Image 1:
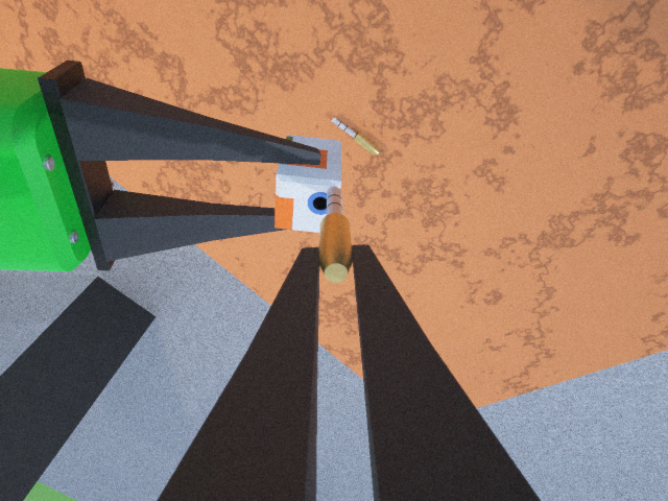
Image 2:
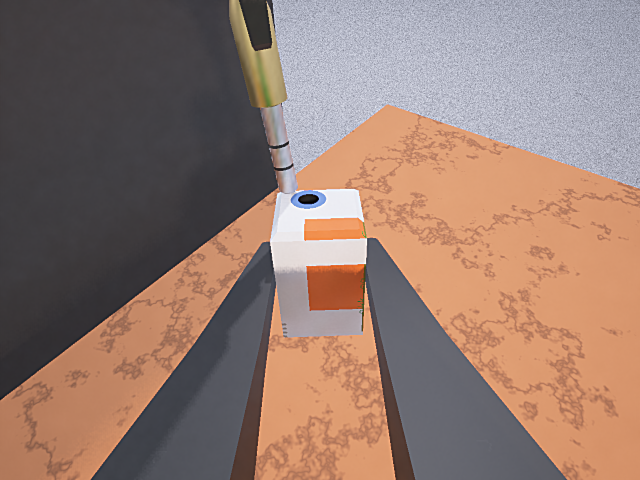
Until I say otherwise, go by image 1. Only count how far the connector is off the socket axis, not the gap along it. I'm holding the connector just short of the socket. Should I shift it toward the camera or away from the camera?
I should shift it away from the camera.
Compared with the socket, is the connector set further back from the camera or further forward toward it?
Further forward
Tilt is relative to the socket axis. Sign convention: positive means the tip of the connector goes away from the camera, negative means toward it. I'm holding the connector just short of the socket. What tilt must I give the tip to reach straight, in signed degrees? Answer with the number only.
-6
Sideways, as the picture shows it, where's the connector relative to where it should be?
Too far right
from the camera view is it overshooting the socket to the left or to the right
to the right
